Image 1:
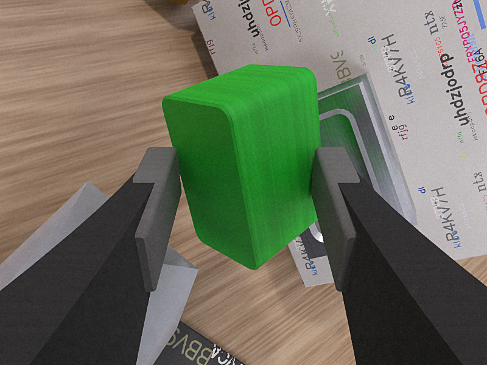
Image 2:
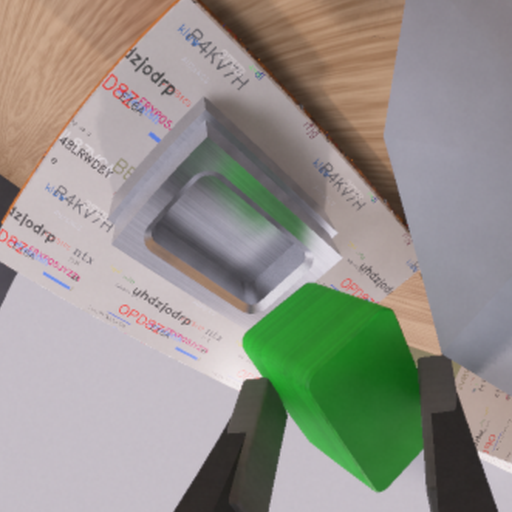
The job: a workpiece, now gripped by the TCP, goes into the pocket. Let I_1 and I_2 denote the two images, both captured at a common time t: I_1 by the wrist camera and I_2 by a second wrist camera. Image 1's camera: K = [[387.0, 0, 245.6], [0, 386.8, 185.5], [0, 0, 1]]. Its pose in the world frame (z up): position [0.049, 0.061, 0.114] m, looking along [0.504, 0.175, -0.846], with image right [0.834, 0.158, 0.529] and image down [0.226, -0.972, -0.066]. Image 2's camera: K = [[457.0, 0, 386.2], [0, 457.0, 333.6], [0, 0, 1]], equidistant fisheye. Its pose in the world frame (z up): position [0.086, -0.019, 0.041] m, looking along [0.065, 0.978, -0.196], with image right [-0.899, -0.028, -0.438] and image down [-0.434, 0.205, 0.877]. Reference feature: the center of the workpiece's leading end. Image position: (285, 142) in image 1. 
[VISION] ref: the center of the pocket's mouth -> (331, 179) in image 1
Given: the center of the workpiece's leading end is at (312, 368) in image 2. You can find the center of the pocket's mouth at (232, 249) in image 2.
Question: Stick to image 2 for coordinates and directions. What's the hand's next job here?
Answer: Swing the workpiece's rear end 23 deg left and 18 deg to the far side, pivoting on its leading end. Roll it 22 deg counterclockwise, as seen from its rear end. Shift the workpiece 11 mm left and 18 mm to the near side. Then guide it straight in.
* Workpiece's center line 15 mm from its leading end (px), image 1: (245, 166)
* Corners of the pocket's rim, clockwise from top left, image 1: (279, 136), (345, 111), (385, 224), (319, 239)
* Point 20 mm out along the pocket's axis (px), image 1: (321, 199)
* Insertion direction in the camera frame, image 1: [0.34, -0.30, 0.89]
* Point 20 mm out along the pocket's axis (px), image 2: (242, 295)
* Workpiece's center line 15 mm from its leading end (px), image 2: (350, 390)
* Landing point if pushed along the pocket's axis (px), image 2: (283, 288)
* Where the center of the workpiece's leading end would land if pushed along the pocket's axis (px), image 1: (310, 122)
